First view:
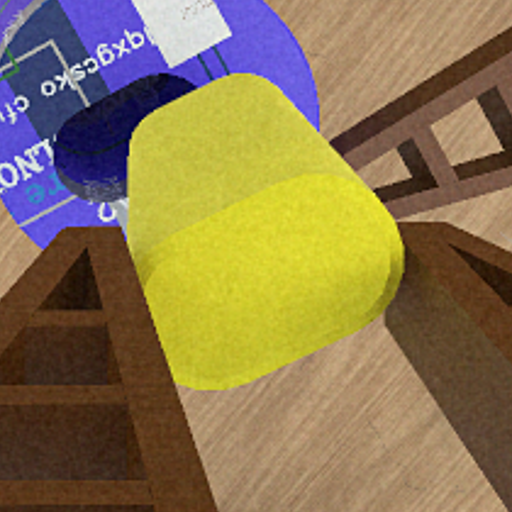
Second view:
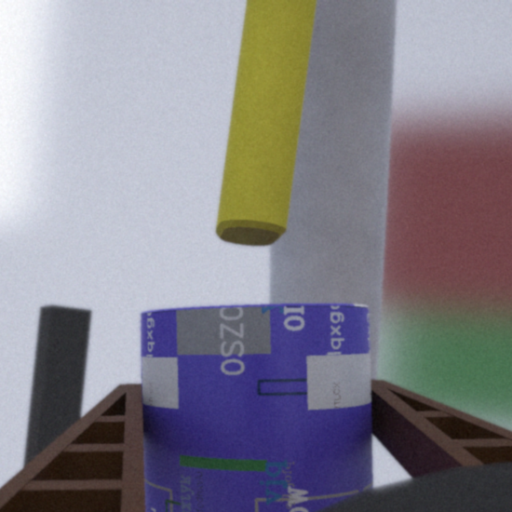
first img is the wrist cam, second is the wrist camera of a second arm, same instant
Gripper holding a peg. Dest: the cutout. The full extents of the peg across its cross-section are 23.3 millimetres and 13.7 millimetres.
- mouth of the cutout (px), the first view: (131, 138)
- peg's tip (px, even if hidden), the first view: (209, 137)
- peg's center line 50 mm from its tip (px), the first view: (227, 186)
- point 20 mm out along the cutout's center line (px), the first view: (146, 173)
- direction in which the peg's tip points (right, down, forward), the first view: [0.16, -0.08, 0.98]
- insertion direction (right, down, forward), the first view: [0.06, -0.20, 0.98]
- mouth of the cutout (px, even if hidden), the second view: (248, 310)
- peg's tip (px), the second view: (248, 237)
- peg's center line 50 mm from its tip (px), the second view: (279, 7)
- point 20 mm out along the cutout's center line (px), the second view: (246, 222)
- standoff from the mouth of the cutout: 15 mm
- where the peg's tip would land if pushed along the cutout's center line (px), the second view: (250, 308)
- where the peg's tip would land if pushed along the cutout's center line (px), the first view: (195, 113)
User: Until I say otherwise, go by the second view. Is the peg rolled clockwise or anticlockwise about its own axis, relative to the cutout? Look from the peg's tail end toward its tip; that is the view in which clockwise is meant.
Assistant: clockwise
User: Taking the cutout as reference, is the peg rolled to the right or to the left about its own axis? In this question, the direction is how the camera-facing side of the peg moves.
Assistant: left
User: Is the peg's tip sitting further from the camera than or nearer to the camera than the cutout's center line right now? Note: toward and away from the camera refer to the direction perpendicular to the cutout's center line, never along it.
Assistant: nearer
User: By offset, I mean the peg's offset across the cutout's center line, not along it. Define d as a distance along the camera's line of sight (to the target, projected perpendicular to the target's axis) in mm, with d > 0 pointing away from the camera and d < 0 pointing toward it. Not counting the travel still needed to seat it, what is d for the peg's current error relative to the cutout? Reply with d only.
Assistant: -10
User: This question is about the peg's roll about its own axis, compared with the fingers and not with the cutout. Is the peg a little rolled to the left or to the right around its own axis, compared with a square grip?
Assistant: right
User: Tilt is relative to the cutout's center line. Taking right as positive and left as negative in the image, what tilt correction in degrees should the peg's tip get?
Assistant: 9°
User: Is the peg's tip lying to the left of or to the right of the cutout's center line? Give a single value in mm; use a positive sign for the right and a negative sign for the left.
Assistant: 0
